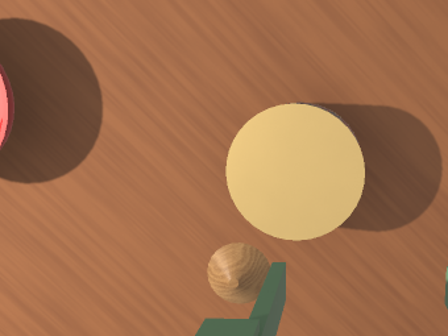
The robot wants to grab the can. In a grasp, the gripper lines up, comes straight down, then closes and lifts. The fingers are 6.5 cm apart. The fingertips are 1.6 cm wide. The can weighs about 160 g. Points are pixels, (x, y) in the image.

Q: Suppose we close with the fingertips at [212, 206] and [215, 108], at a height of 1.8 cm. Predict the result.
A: The fingers miss it, and close on air.
